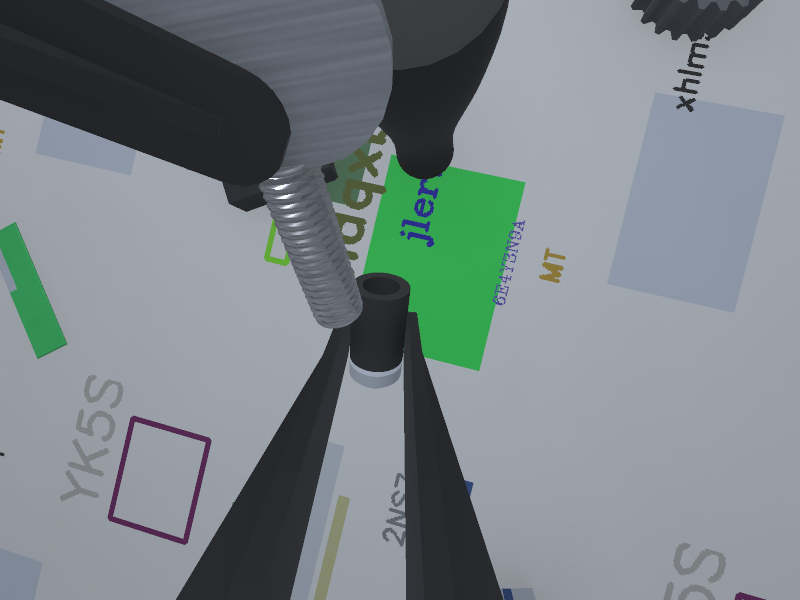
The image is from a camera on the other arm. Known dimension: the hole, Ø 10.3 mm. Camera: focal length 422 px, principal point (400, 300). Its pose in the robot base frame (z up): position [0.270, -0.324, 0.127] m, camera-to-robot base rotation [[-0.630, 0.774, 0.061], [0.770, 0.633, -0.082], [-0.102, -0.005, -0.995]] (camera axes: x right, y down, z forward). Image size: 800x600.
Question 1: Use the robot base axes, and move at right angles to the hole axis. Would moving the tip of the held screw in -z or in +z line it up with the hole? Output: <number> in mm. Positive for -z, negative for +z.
26.5
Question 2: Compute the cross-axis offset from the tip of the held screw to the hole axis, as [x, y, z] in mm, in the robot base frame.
[-14.4, -5.1, -26.5]
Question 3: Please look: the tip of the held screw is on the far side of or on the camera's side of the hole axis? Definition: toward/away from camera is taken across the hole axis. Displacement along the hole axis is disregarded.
Camera's side
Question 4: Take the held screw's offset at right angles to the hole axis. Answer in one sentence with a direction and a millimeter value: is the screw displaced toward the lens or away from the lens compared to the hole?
It is displaced 29.2 mm toward the lens.
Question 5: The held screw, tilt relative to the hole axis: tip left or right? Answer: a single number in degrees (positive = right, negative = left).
14
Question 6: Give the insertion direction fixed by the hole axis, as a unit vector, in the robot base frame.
[0.75, 0.44, -0.49]
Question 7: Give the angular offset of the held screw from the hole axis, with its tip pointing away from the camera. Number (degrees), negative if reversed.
13
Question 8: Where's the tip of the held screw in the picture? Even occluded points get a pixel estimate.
(339, 311)
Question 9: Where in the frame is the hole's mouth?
(381, 285)
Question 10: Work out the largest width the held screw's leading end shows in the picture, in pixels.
49 px
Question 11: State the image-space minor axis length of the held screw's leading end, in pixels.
33 px
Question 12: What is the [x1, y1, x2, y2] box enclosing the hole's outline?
[362, 276, 400, 295]
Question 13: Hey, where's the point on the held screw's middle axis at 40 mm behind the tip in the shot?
(263, 101)
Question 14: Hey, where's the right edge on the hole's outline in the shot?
(400, 286)
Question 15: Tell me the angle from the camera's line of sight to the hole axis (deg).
62 deg
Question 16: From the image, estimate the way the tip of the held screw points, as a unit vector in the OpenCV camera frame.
[0.15, 0.71, 0.68]
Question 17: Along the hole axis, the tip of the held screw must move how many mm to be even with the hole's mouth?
9.4 mm
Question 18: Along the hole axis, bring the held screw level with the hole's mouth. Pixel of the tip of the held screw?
(338, 349)
